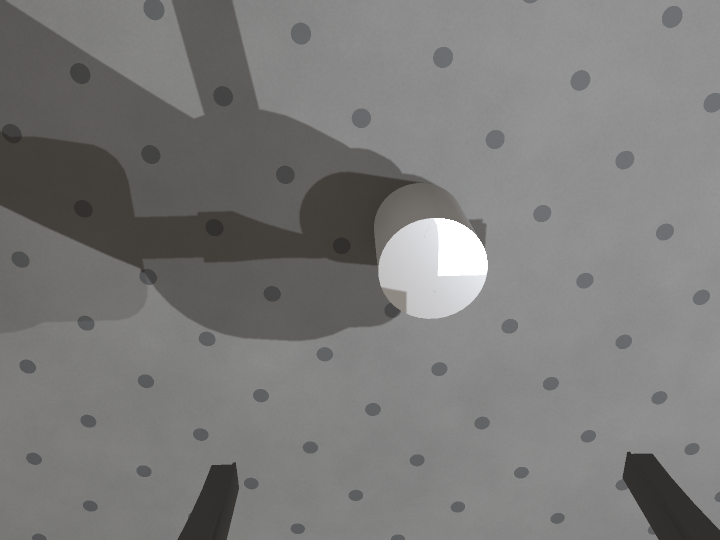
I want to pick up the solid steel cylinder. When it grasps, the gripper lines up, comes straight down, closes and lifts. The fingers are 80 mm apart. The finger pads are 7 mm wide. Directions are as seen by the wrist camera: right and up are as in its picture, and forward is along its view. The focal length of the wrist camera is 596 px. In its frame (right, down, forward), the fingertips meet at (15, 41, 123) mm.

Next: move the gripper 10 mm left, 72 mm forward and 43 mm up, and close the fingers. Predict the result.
It's held firmly, and lifts cleanly.

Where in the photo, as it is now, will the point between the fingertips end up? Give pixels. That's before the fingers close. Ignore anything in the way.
(374, 263)

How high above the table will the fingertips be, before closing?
23 mm

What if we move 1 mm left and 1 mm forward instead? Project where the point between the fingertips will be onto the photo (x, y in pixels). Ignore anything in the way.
(427, 468)

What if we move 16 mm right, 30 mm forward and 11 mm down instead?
(478, 471)

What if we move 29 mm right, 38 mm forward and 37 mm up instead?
(521, 287)

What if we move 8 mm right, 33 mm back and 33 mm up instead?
(510, 328)

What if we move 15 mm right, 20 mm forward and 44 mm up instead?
(483, 260)

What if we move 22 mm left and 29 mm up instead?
(323, 327)

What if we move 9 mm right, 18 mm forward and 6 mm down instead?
(458, 471)

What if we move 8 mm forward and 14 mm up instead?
(426, 396)
